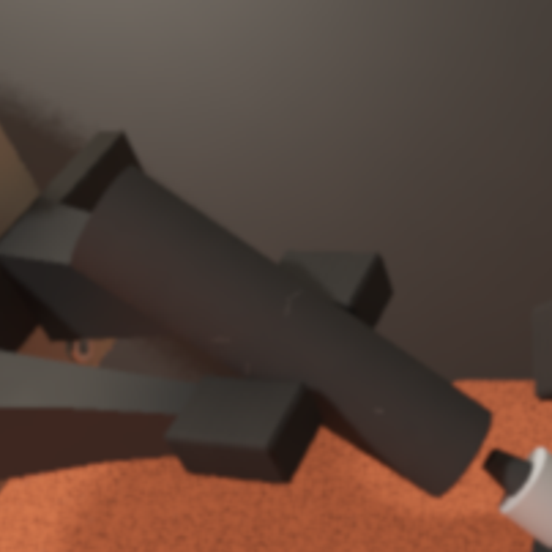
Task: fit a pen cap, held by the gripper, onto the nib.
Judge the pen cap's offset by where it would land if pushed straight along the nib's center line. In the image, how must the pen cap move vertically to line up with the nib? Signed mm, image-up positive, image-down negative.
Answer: +1.5 mm
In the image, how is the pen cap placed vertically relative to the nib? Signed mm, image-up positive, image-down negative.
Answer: -1.5 mm
